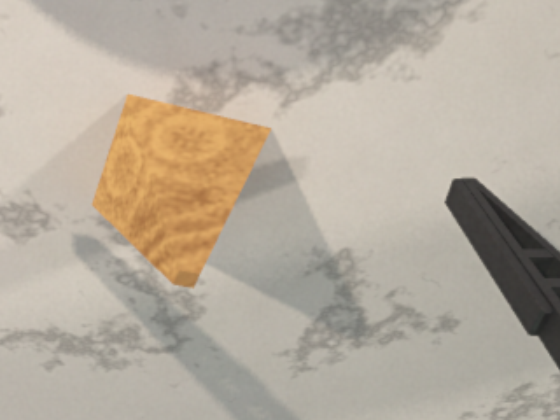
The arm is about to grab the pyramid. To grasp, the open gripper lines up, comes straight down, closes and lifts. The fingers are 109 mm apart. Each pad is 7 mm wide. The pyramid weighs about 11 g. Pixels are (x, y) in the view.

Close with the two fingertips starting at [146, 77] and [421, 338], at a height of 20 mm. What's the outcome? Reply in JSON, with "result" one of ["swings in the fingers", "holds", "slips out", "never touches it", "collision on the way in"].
{"result": "never touches it"}
